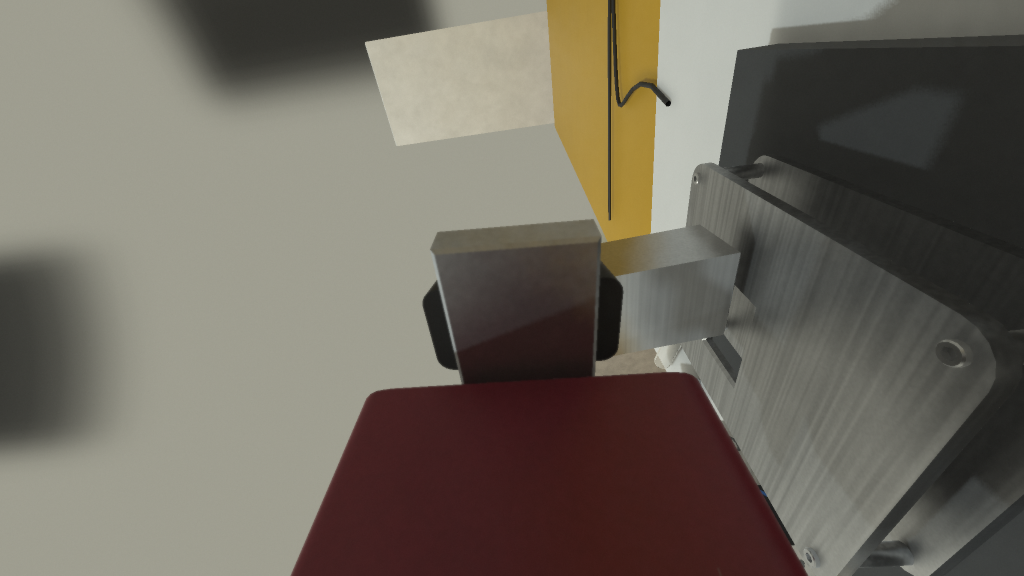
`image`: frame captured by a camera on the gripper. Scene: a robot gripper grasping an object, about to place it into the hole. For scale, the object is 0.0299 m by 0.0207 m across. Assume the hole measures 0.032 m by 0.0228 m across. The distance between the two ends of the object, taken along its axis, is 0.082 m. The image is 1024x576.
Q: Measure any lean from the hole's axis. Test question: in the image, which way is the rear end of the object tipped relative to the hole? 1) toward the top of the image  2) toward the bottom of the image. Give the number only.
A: 2

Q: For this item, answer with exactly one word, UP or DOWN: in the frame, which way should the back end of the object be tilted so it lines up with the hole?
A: UP

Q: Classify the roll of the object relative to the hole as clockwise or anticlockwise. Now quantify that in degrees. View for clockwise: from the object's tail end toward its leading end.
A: 0°

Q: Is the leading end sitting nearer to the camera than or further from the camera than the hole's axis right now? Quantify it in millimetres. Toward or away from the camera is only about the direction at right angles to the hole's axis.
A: nearer, 8 mm

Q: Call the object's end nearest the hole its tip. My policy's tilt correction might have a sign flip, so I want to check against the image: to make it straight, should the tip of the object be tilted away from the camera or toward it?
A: The tip should be tilted toward the camera.
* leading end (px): [715, 278]
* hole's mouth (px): [724, 326]
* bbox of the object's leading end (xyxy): [695, 228, 741, 328]
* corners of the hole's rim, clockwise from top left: [716, 269], [753, 308], [733, 384], [703, 340]
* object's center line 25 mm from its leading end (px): [639, 293]
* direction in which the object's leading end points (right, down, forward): [0.98, -0.19, 0.01]
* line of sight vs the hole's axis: 65°
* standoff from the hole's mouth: 4 mm
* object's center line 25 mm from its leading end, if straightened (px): [636, 287]
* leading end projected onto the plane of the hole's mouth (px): [729, 277]
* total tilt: 7°
